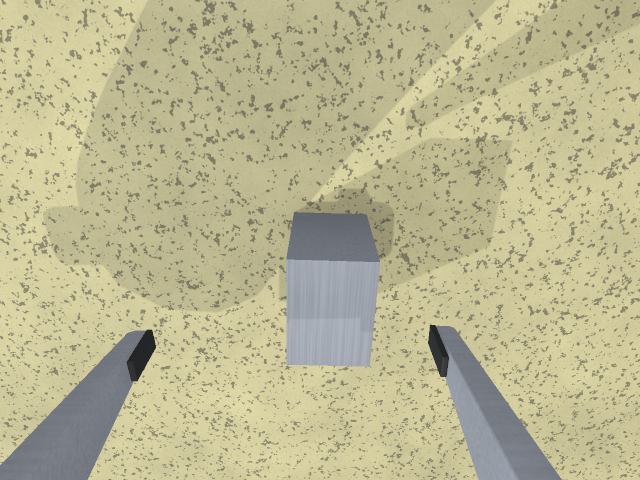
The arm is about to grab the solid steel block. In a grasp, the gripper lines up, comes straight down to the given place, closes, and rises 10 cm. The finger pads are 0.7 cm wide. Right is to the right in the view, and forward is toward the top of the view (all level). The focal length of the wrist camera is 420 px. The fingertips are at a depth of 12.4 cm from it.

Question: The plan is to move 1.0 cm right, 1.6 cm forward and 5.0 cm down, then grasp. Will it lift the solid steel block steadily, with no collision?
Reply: No.
